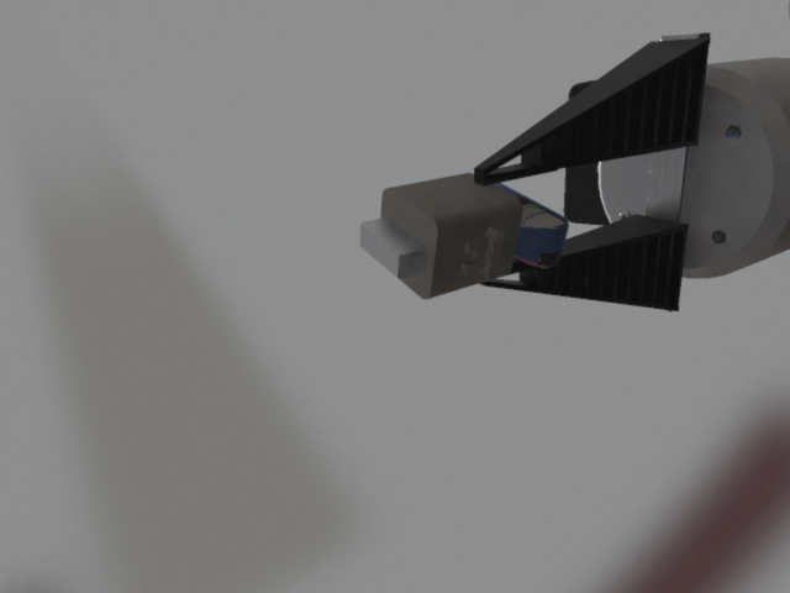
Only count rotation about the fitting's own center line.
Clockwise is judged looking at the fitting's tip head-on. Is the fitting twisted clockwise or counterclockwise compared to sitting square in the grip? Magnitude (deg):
Clockwise, 13°
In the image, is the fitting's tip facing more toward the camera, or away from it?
Toward
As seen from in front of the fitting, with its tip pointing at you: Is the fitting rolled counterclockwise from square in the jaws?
No
